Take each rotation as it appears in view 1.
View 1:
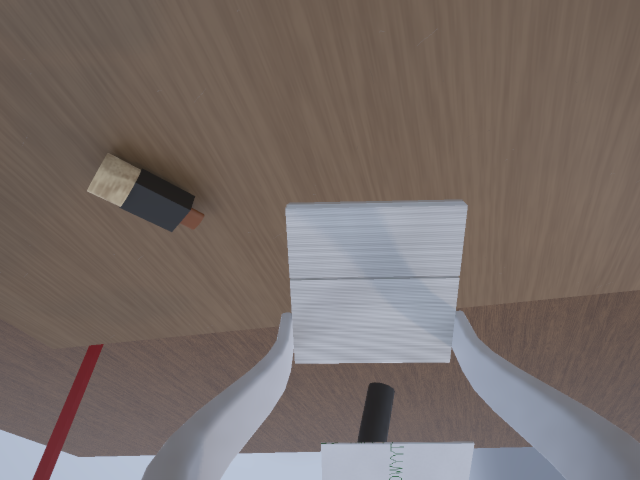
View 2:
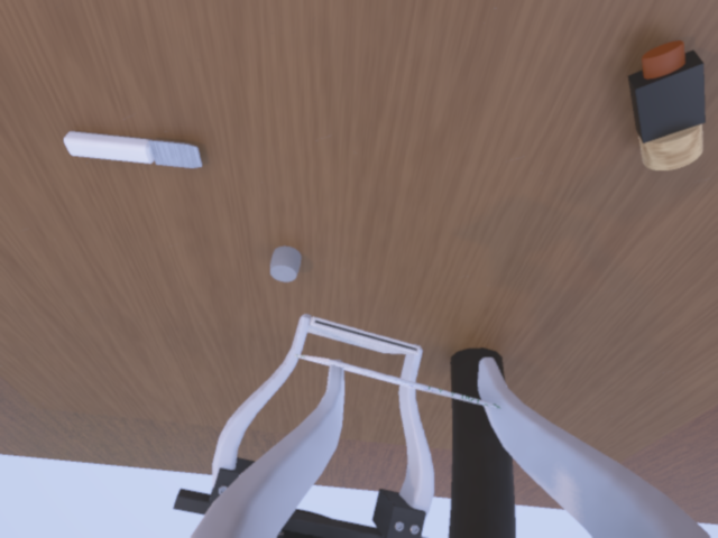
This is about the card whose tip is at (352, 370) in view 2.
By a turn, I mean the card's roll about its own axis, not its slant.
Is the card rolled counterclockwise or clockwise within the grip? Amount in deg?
16 degrees counterclockwise
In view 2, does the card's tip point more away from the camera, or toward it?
away
